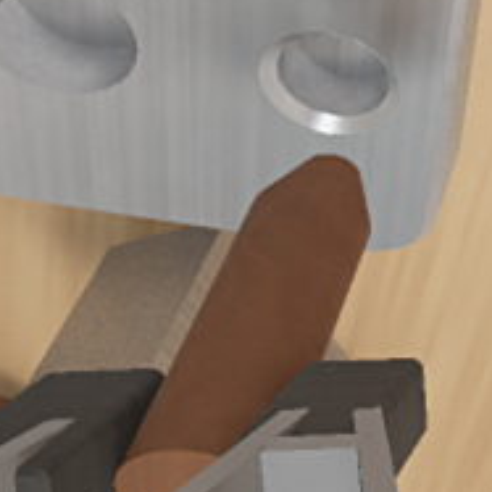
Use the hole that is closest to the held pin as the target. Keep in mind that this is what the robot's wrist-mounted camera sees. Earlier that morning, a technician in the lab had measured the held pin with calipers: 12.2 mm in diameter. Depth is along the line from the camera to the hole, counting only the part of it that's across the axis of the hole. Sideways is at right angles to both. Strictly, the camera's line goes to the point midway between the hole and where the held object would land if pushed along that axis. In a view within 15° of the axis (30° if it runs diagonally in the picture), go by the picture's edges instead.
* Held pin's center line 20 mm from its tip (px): (270, 314)
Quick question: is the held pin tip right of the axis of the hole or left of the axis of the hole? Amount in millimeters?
4.2 mm right
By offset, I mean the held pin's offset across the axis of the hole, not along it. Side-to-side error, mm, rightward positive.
4.2 mm
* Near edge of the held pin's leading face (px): (340, 155)
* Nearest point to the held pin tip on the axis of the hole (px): (299, 148)
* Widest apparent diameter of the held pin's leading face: 59 px
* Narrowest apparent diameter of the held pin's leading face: 39 px
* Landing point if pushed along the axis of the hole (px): (360, 108)
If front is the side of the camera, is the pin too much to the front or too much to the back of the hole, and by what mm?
Too much to the back, 2.0 mm.
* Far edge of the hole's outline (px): (314, 119)
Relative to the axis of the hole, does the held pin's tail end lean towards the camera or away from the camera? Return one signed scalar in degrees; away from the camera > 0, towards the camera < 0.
0
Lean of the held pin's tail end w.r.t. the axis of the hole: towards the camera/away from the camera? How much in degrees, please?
0 degrees
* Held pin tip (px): (332, 173)
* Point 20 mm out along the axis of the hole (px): (271, 206)
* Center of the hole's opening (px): (330, 84)
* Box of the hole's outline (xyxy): [273, 41, 386, 124]
